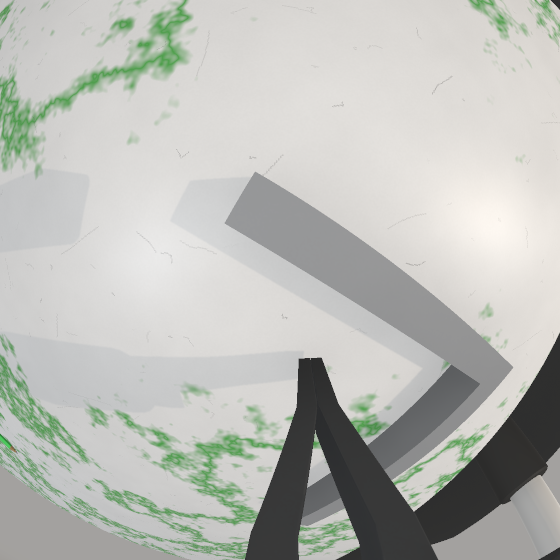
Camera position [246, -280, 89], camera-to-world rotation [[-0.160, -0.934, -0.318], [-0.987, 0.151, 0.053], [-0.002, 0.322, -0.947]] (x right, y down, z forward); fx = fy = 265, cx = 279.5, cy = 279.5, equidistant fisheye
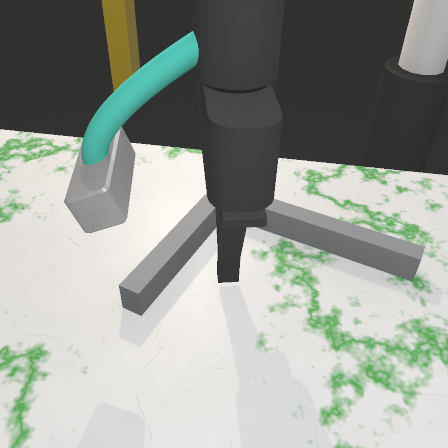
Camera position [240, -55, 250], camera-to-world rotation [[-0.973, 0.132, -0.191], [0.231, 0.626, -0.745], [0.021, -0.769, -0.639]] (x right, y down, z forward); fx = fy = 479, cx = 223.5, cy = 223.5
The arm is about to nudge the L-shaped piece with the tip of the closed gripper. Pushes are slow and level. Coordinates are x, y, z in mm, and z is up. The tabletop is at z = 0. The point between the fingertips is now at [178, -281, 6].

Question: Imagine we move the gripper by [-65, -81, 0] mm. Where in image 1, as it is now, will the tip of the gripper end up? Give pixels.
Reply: [453, 424]

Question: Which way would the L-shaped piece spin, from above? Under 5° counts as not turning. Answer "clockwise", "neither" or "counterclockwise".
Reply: neither
